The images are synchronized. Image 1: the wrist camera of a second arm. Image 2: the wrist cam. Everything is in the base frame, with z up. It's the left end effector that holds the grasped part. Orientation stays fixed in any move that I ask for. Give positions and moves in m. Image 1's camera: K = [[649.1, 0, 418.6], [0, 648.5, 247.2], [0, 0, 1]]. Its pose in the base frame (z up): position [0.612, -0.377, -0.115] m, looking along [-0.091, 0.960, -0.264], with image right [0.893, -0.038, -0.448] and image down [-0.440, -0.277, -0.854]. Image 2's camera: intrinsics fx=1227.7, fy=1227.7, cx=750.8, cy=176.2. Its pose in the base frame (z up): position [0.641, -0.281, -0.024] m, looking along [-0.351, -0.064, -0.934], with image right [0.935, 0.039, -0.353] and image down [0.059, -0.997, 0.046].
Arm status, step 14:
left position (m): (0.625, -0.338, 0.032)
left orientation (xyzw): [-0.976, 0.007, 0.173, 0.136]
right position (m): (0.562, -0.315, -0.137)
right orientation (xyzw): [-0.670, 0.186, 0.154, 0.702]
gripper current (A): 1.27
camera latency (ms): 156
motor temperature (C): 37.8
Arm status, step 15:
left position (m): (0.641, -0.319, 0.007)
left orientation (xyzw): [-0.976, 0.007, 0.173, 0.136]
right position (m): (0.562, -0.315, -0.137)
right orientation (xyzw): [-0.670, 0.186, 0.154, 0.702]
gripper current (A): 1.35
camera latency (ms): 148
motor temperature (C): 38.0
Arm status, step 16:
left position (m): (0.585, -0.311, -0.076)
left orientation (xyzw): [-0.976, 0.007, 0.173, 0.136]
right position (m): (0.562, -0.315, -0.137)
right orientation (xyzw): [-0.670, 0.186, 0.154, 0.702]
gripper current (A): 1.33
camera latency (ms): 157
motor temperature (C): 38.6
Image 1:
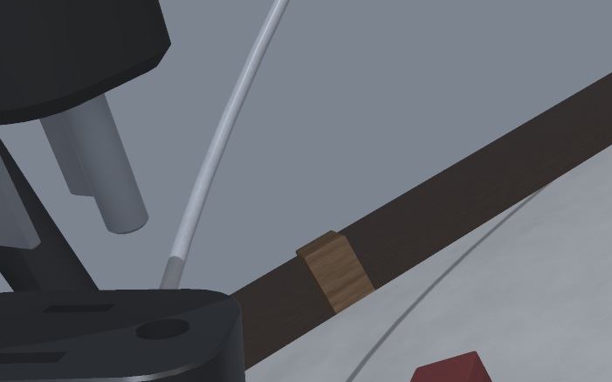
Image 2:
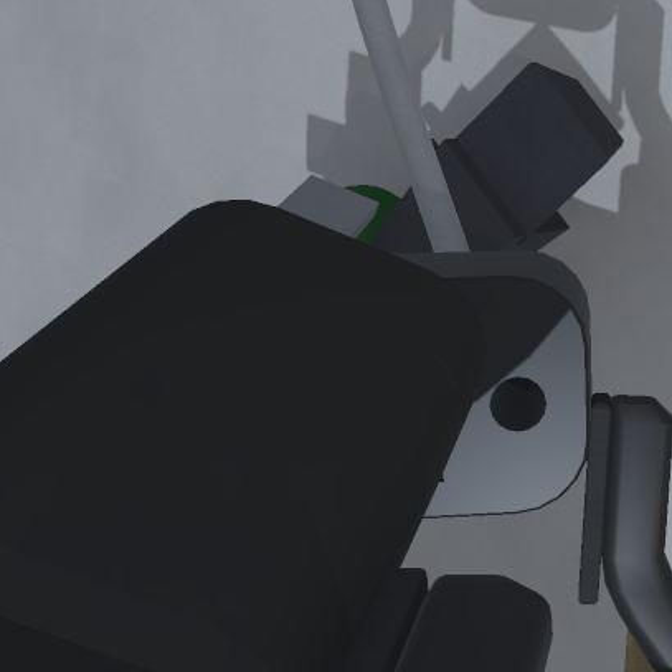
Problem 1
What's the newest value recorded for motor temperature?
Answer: 38.6 C

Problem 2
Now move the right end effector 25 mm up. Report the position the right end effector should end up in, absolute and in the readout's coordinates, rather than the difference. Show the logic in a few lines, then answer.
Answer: Now at (0.562, -0.315, -0.137)
Move by (0.000, 0.000, 0.025)
x: 0.562 + 0.000 = 0.562
y: -0.315 + 0.000 = -0.315
z: -0.137 + 0.025 = -0.112
Answer: (0.562, -0.315, -0.112)
